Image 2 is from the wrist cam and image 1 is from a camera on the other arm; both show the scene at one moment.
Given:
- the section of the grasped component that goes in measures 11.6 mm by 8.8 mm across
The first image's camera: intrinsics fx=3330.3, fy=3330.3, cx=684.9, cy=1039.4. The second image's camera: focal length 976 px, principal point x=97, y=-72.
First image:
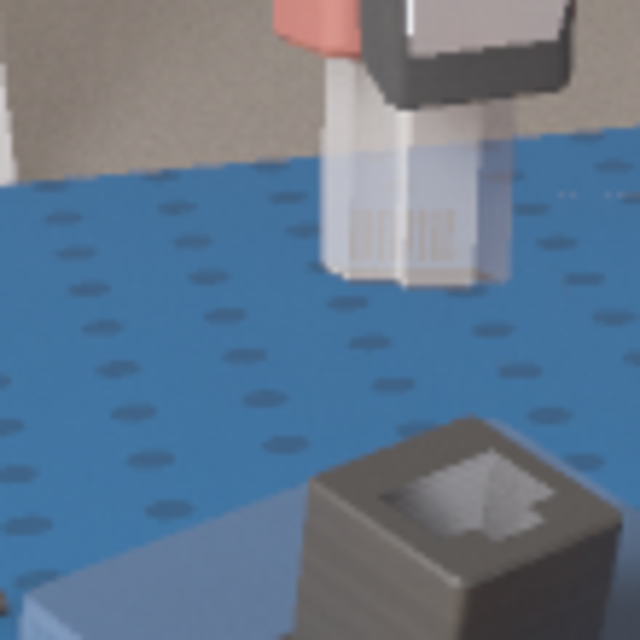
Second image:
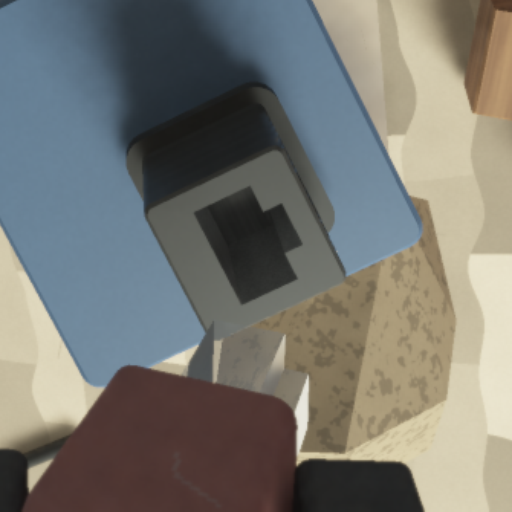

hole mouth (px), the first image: x=467, y=494
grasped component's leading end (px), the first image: x=414, y=275
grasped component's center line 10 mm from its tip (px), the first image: x=419, y=128
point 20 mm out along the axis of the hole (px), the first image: x=503, y=250
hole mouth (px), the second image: x=245, y=245
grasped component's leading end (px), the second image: x=248, y=385
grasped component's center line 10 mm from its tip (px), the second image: x=219, y=447
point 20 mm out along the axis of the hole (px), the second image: x=272, y=344
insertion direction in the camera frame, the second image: [0.03, -0.12, 0.99]
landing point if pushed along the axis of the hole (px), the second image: x=229, y=294
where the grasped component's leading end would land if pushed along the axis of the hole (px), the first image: x=388, y=485
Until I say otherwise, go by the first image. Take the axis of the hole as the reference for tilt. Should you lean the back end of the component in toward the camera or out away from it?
toward
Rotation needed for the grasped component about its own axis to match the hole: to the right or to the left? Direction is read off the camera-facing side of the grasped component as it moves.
right
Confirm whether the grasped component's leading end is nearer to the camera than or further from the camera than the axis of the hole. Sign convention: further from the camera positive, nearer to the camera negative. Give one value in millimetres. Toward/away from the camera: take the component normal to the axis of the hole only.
0
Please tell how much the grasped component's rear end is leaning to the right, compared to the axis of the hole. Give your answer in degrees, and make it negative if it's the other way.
-6
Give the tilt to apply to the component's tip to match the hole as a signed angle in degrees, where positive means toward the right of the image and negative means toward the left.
-6°
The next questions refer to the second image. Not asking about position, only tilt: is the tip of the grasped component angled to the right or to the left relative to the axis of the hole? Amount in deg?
right, 20°
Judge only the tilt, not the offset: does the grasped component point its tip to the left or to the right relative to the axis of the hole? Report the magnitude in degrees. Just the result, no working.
right, 20°
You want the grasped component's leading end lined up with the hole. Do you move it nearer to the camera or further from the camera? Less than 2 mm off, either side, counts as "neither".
nearer
